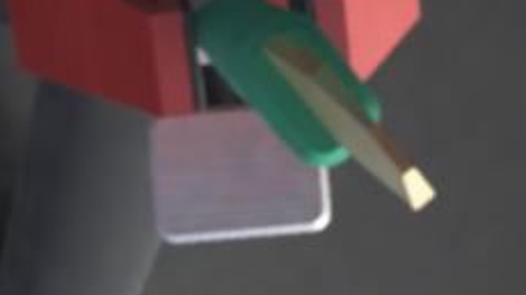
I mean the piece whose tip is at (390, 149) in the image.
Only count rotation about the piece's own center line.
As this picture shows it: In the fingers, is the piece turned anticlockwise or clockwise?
anticlockwise
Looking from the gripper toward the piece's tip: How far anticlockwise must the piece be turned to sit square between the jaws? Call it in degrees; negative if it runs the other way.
32
